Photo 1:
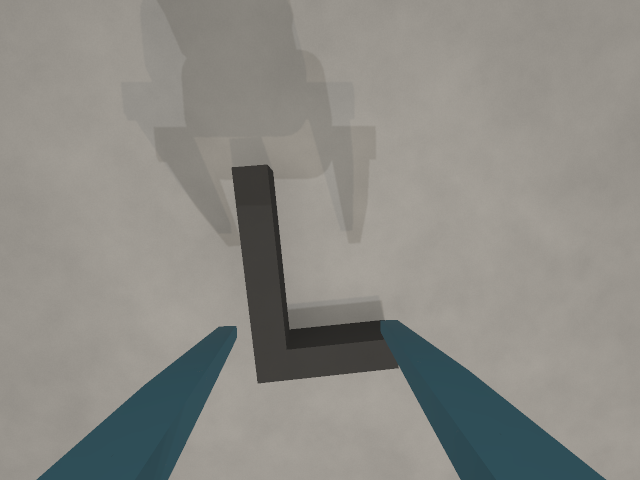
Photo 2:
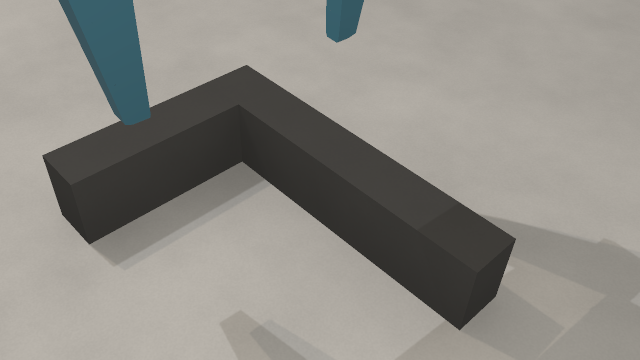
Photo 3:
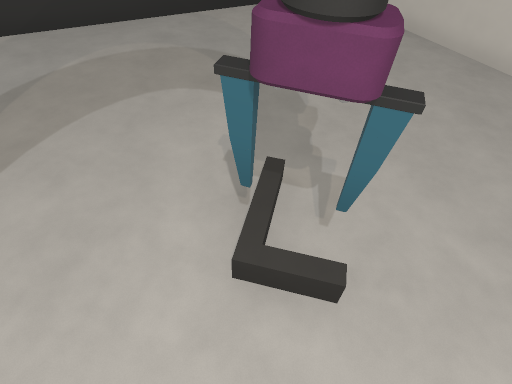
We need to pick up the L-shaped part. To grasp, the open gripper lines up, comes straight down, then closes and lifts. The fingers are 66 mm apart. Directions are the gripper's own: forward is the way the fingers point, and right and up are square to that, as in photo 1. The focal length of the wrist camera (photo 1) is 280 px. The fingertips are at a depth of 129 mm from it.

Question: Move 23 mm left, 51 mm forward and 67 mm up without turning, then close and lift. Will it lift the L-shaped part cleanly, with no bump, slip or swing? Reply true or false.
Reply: true

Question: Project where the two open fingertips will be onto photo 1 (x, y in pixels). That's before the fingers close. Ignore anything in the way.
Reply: (212, 188) and (322, 187)

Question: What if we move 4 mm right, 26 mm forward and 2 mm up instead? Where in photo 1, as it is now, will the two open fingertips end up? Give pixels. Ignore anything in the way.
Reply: (256, 305) and (375, 301)

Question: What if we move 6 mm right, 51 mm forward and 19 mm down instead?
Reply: (267, 323) and (369, 319)

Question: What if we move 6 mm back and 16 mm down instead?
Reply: (235, 371) and (383, 365)

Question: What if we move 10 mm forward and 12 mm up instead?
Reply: (240, 298) and (375, 294)

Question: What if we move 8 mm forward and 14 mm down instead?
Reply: (242, 350) and (376, 344)

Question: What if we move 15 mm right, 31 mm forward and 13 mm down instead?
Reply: (277, 328) and (391, 324)

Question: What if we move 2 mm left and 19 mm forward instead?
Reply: (241, 315) and (367, 311)
